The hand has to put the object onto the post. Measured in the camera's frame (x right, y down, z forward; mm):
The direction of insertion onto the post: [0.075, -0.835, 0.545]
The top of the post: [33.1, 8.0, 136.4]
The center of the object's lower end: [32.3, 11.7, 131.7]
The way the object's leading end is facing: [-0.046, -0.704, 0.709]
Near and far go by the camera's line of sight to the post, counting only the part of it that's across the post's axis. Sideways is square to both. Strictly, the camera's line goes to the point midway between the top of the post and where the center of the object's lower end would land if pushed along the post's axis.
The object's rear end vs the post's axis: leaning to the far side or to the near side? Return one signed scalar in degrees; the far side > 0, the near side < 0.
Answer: -10
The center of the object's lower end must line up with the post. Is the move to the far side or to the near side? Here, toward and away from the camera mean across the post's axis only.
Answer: Far side
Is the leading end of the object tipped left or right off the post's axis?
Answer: Left
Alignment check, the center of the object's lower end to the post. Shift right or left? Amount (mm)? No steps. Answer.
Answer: 0.1 mm left
